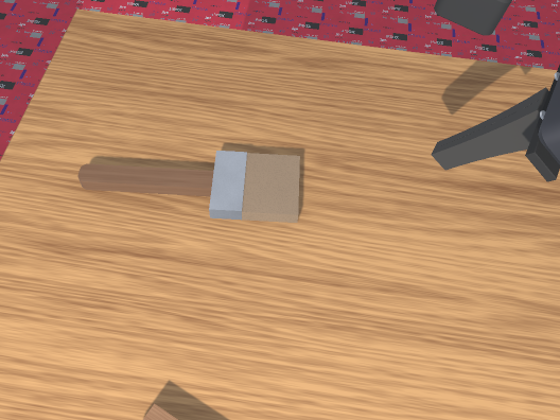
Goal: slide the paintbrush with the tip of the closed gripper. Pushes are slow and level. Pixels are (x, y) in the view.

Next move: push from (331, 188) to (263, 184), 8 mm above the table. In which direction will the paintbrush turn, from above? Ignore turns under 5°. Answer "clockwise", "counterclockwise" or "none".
none
